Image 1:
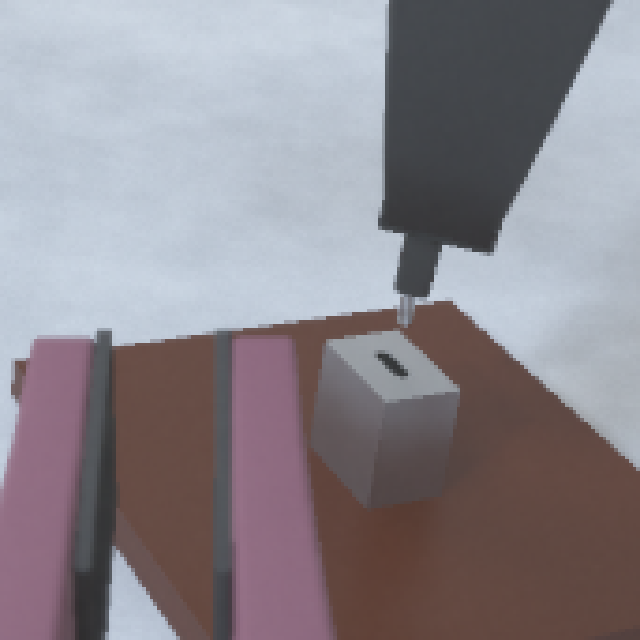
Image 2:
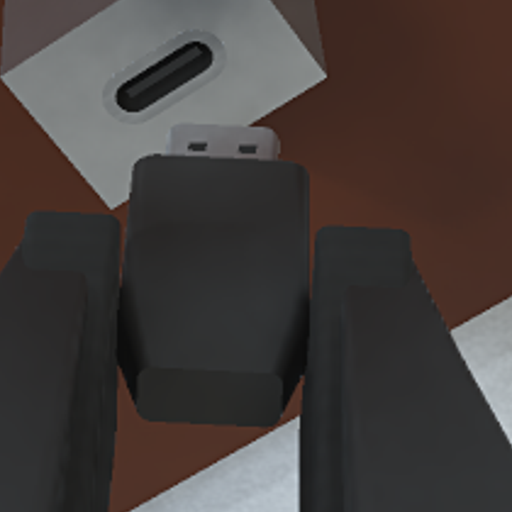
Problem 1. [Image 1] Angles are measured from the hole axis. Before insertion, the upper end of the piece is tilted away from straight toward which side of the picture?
Right
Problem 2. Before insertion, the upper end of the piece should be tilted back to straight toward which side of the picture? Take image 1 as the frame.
Left
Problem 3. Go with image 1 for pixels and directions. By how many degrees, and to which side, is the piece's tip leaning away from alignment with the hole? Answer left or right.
3 degrees, left
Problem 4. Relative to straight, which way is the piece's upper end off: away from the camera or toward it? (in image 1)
Its upper end is off toward the camera.
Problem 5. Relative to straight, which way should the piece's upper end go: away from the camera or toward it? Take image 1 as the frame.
Its upper end should go away from the camera.
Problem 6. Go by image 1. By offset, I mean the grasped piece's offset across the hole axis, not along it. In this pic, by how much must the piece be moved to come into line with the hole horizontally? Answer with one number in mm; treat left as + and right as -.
+0.8 mm
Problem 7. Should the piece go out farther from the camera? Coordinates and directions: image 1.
No
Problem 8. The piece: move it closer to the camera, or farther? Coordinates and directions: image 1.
Closer
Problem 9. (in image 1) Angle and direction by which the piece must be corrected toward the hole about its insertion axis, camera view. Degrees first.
36° counterclockwise
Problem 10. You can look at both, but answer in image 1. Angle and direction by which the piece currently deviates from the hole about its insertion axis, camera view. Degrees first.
36° clockwise
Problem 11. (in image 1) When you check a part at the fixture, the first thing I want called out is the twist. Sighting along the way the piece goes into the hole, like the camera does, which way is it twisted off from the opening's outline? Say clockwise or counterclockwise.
clockwise
